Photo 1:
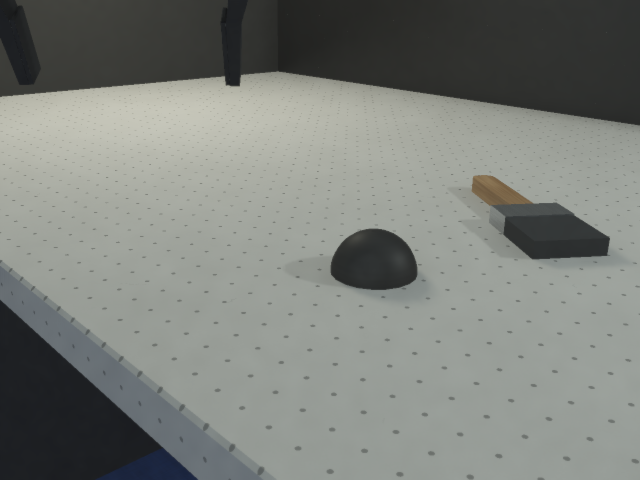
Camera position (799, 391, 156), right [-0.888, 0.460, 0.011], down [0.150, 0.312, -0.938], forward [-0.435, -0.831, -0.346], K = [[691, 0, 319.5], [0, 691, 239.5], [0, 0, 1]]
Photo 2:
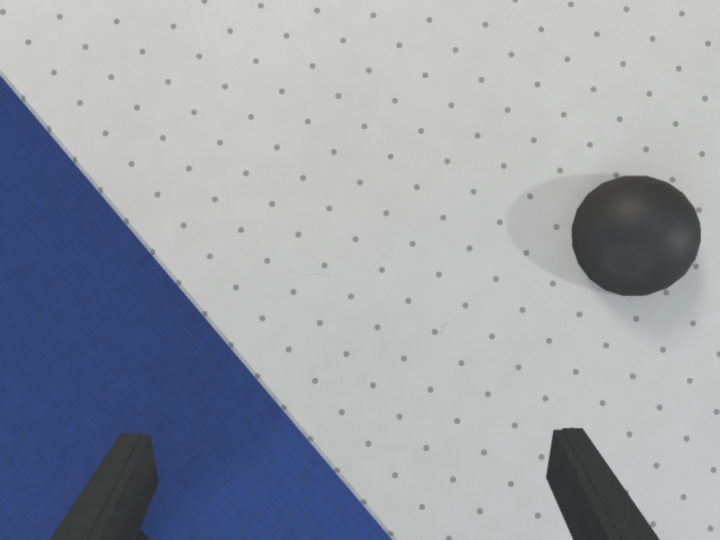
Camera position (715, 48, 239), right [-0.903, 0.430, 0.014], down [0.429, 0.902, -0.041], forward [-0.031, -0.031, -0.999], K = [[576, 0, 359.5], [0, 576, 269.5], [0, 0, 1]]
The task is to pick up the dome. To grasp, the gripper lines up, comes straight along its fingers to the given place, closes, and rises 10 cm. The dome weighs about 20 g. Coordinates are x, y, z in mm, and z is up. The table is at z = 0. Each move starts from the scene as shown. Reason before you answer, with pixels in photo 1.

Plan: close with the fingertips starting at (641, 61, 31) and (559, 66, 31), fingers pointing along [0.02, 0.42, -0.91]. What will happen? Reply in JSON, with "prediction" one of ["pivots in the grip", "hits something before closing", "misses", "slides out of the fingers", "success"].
Open fingertips: (296, 224) and (421, 207)
Their height above the table: 31 mm
Way in: clear.
Between the pads: nothing. They close 8 mm short of it.
Answer: {"prediction": "misses"}

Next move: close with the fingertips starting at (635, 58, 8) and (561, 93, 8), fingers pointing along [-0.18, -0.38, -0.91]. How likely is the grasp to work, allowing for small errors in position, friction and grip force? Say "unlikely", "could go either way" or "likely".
Open fingertips: (303, 258) and (444, 257)
Their height above the table: 8 mm
Way in: clear.
The fingers overlap it by 18 mm from their tips.
Width at the pads: 47 mm
Once gripped, the pads press on it about 15° from head-on.
Weight: about 20 g
Center of mass: (374, 256)
The pads can hold that.
Answer: likely
